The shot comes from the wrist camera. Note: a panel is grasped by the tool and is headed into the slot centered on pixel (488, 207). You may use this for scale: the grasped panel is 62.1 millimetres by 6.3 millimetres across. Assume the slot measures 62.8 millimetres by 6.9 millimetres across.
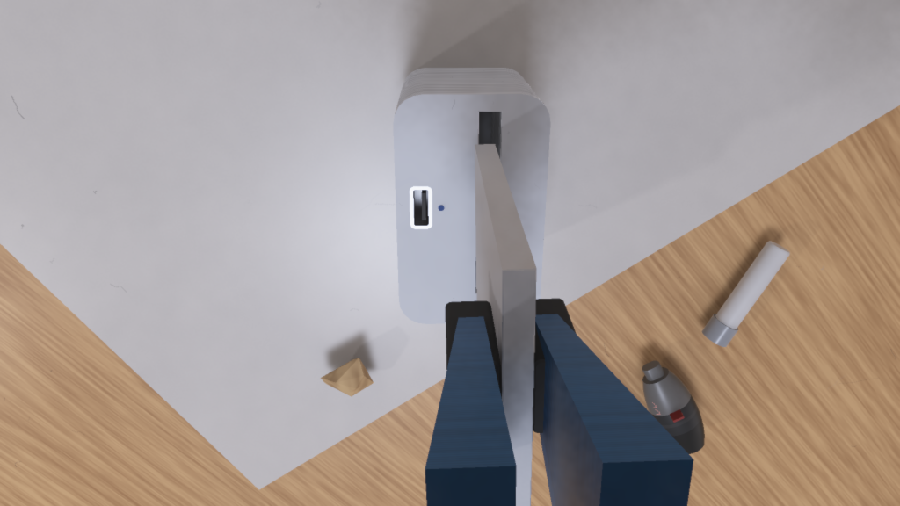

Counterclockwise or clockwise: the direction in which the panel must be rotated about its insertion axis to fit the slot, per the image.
clockwise
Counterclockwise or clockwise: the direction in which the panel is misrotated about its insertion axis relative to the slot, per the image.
counterclockwise
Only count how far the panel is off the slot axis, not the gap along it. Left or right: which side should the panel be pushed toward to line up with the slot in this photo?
right
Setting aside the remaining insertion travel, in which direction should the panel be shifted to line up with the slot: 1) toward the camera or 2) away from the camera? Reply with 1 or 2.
1
